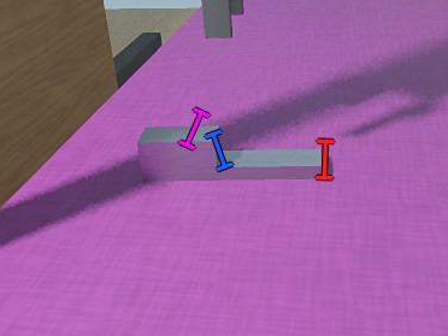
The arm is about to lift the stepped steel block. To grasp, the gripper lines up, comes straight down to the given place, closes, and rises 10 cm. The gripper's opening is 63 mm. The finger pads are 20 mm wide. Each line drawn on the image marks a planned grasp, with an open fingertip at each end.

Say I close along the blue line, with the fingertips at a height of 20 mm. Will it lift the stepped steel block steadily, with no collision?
Yes.
